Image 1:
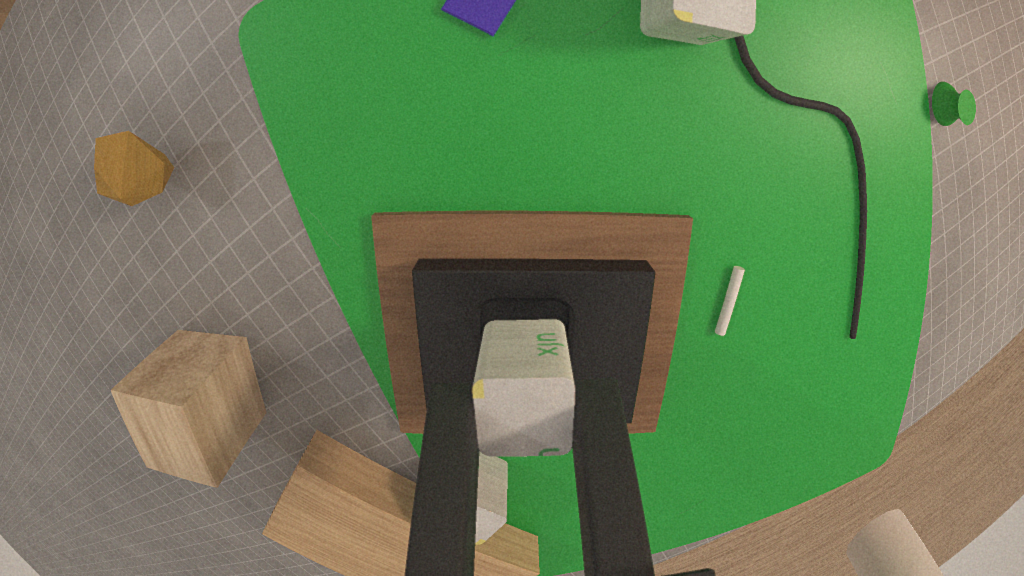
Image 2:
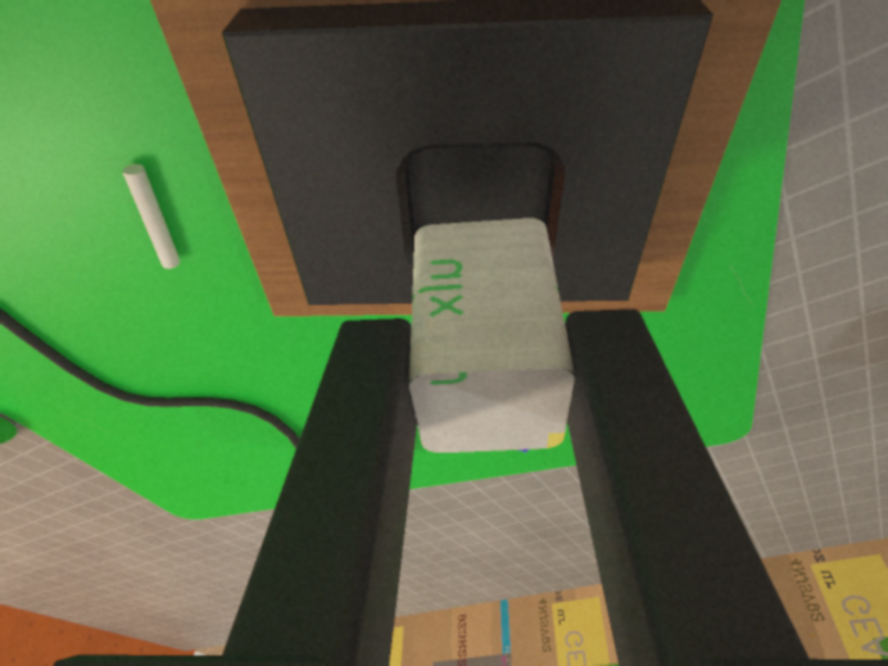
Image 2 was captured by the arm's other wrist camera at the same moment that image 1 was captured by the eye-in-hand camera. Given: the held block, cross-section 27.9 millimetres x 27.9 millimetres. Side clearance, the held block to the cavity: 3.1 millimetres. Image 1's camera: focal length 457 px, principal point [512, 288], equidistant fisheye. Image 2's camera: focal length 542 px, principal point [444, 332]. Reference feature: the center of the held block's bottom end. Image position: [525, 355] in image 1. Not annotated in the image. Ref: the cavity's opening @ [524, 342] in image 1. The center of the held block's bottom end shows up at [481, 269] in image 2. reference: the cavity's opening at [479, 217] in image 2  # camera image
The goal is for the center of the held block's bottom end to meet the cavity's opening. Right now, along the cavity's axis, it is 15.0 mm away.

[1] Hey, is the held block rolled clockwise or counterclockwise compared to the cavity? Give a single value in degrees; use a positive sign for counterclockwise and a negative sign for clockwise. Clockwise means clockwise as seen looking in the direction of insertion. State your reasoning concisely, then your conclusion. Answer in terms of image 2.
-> Across its leading end, its midline runs from [420, 273] to [543, 265]
Matched to the cavity, that would run from [420, 271] to [543, 267]
So it's rolled about 2° counterclockwise
Answer: 2

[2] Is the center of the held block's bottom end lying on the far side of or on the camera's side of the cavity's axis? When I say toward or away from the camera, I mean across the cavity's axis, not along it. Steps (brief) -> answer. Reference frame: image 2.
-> Image 2: leading end at [481, 269], cavity at [479, 217]
Image 1: leading end at [525, 355], cavity at [524, 342]
Let g be the gap along the axis, d the offset away from image 2's camera, and s the offset to the right in image 2
s ≈ 0.0 mm
In image 2 it looks 11.7 mm out along the axis: 0.59 g + 0.81 d = 11.7
In image 1 it looks 4.5 mm out along the axis: 0.5 g - 0.86 d = 4.5
Solving: g = 15.0 mm, d = 3.5 mm
Answer: Far side

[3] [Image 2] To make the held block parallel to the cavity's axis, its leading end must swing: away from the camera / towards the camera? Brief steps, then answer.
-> Leading end at [481, 269]
30 mm back along its center line: [489, 379]
If it were straight, that would be at [485, 374]
The difference has a component of 4.7 px away from the camera
At about 3.2 px/mm, that's 4.7 / 3.2 = 1.5 mm
Its rear end leans asin(1.5 / 30) = 3° that way, so its leading end points towards the camera
Answer: Away

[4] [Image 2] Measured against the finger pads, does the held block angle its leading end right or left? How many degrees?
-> 1° left

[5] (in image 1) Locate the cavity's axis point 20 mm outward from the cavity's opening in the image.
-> [525, 371]

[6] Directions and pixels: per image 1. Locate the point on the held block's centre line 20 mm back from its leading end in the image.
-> [524, 386]

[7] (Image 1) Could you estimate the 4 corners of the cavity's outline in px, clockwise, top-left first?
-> [479, 302], [571, 303], [565, 379], [481, 378]

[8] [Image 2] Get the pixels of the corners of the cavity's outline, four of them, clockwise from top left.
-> [401, 154], [559, 150], [544, 269], [414, 271]

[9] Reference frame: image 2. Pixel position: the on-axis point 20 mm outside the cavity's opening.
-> [481, 272]

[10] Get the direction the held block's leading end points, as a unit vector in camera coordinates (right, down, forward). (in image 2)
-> [-0.01, -0.77, 0.63]

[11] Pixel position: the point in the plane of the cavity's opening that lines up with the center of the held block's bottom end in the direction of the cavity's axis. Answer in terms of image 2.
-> [479, 229]

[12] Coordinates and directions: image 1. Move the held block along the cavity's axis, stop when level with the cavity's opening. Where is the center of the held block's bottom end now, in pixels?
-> [524, 334]

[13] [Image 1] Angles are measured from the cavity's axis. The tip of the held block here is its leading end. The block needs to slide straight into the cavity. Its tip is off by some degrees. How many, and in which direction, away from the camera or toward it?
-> 3 degrees, away from the camera.
